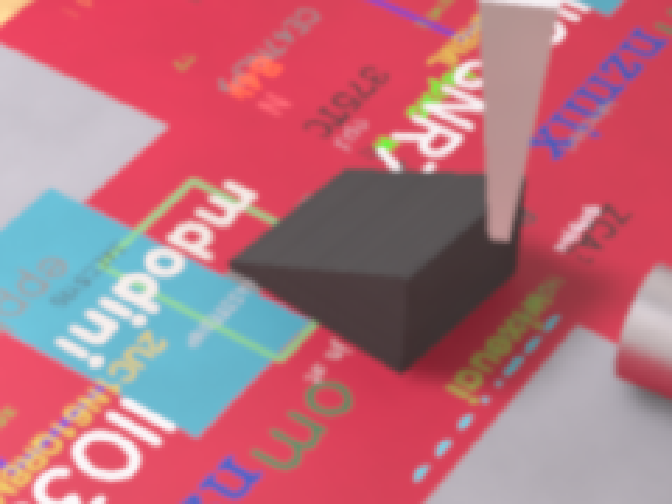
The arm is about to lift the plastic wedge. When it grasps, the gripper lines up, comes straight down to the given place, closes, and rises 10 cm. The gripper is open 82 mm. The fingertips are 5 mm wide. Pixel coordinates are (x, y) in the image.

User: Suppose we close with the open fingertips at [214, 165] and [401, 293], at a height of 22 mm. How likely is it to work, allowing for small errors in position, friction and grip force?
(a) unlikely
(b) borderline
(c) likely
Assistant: a
